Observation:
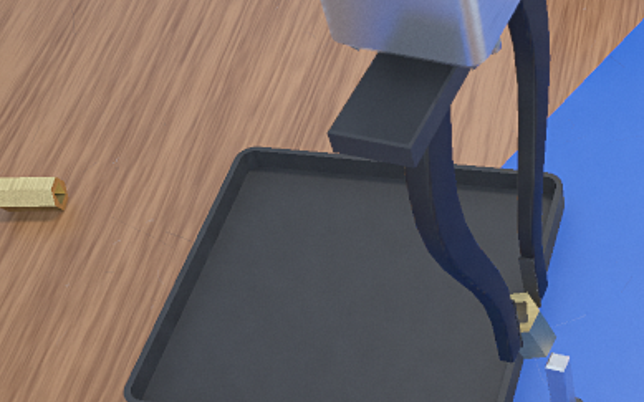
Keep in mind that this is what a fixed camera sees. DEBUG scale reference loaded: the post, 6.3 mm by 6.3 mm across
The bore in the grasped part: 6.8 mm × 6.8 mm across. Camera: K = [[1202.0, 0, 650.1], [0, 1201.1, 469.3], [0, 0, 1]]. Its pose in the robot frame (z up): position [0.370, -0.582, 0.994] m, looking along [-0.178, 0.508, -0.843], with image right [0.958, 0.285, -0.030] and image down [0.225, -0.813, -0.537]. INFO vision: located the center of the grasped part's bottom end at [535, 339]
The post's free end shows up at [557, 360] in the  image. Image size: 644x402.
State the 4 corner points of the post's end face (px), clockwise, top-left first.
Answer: [552, 352], [567, 355], [562, 368], [546, 365]
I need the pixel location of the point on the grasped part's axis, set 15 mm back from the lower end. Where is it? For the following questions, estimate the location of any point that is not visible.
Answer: [523, 323]
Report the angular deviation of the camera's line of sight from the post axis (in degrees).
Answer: 38
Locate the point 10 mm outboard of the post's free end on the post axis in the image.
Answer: [554, 340]
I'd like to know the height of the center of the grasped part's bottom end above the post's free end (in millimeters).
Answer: 8.1
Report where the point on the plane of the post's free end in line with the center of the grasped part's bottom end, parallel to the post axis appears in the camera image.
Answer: [537, 356]
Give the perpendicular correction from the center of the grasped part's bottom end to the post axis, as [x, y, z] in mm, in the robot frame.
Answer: [6.5, -0.1, 0.0]
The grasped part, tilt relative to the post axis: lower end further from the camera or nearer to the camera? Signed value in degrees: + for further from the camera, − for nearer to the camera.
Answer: 18
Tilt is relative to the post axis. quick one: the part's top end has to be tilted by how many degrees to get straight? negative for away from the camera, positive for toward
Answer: -18°
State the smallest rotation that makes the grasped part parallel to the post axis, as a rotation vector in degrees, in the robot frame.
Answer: [-20, 1, 0]
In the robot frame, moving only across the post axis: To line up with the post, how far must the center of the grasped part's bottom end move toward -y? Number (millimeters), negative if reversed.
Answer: 0.1
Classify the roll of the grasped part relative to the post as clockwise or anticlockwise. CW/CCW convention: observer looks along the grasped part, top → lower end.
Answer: Anticlockwise
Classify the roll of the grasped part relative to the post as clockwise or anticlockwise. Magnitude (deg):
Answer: 19 degrees anticlockwise
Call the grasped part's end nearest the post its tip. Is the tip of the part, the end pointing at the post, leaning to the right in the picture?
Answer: Yes
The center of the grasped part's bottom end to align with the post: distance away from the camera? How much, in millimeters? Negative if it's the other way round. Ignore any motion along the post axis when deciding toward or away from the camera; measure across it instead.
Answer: -3.0
